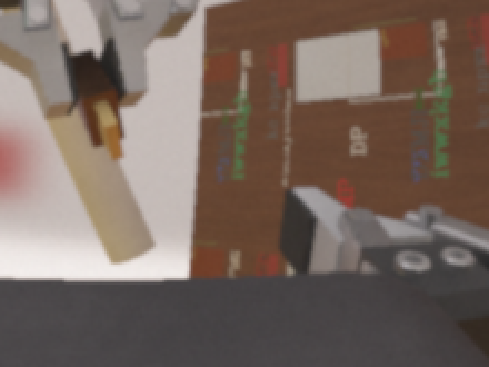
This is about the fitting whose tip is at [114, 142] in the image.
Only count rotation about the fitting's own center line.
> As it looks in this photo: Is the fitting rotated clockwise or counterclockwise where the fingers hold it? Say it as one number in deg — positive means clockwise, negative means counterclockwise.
-11.7
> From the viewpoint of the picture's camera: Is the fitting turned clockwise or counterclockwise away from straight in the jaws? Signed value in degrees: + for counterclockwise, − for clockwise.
11.7
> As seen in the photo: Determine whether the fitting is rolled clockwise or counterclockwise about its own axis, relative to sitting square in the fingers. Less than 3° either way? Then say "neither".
Counterclockwise
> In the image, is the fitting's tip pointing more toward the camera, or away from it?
Toward
